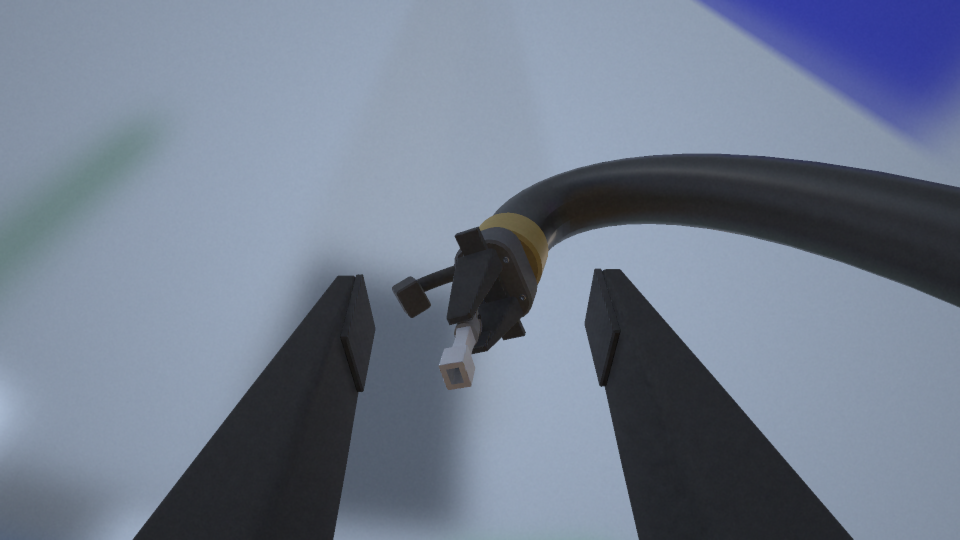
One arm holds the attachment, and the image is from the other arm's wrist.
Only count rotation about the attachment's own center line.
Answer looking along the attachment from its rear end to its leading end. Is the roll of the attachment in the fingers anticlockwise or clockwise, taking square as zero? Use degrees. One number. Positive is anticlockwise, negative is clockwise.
+7

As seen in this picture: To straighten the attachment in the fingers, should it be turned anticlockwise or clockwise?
Anticlockwise

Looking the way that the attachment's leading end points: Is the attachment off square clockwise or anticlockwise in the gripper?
Anticlockwise

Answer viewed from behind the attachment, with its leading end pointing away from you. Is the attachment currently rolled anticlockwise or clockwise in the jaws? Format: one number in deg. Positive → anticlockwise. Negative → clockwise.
+7
